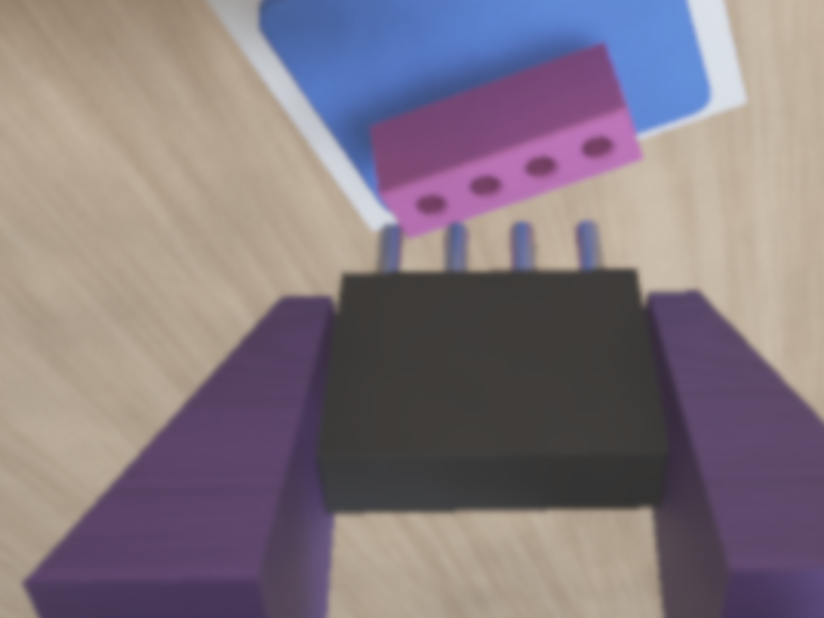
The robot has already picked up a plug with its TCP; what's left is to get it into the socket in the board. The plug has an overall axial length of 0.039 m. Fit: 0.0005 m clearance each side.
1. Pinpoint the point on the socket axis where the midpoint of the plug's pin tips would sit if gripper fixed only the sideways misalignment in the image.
[528, 257]
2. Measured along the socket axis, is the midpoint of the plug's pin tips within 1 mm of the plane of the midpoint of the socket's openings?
No
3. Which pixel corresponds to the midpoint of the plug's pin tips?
[489, 231]
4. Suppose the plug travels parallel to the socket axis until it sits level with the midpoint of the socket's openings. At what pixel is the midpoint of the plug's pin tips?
[474, 151]
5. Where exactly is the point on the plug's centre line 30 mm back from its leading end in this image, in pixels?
[492, 413]
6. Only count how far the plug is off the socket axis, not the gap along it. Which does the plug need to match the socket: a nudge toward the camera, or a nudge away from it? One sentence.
It needs a nudge away from the camera.
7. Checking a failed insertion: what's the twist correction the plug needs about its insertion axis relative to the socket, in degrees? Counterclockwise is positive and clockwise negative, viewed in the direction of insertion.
20°
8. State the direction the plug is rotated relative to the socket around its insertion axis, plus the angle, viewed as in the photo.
clockwise, 20°
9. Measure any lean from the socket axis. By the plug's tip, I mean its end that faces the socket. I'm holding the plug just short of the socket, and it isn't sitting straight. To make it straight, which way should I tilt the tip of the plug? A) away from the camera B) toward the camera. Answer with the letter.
B
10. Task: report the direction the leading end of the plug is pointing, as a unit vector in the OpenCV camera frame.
[-0.02, -0.64, 0.77]
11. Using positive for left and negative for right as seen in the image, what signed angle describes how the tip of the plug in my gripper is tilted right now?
-6°
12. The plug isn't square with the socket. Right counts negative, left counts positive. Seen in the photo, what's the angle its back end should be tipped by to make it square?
-6°
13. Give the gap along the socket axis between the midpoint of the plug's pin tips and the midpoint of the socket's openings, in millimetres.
13.6 mm
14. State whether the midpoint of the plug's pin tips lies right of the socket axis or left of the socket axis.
Left
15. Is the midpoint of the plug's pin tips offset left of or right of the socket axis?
Left
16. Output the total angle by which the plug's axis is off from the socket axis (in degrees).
14°
